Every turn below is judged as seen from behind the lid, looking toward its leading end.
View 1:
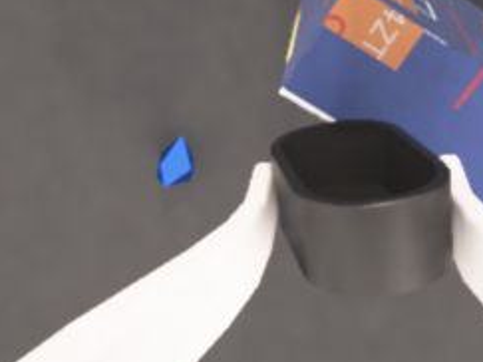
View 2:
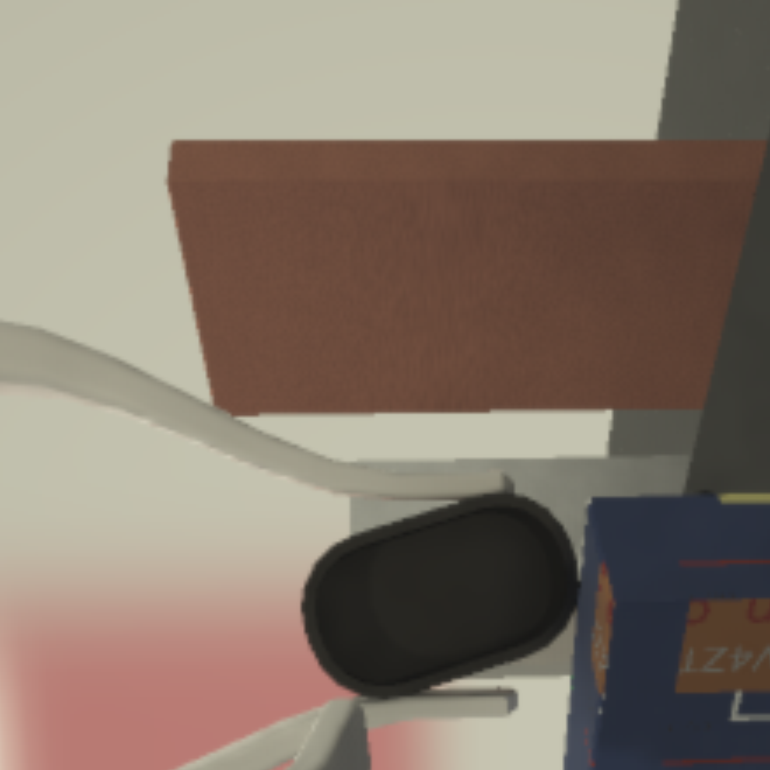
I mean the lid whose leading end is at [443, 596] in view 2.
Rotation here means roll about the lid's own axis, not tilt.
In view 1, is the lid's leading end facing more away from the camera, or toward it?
Toward
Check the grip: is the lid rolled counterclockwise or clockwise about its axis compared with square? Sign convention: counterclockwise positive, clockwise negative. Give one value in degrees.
-16
